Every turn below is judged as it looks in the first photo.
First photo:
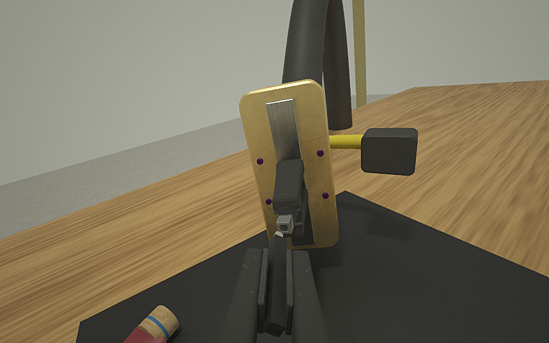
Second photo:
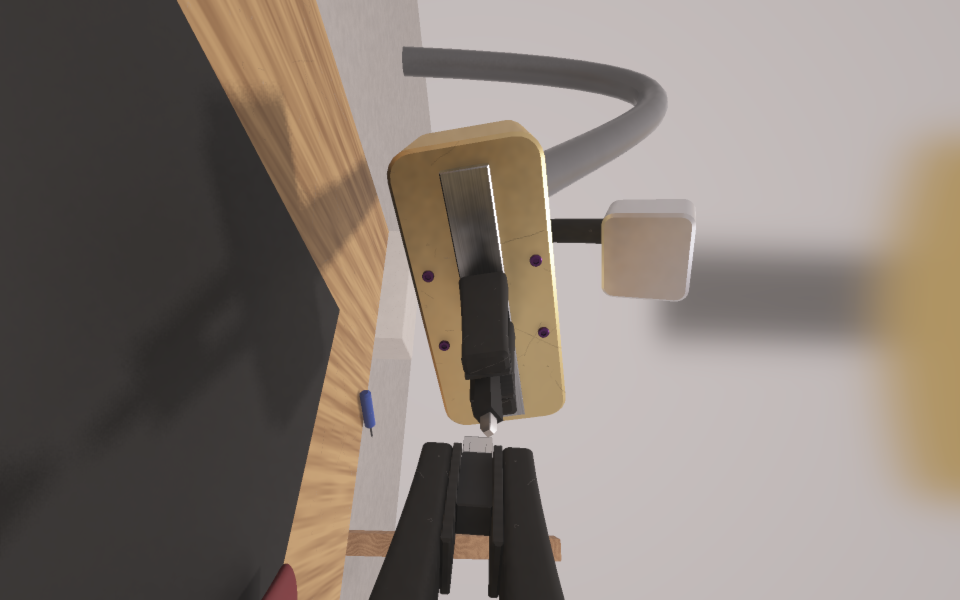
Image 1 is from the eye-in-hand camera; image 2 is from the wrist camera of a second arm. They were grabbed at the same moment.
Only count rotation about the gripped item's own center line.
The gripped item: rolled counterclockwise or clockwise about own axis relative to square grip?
clockwise
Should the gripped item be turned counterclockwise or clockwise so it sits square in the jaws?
counterclockwise
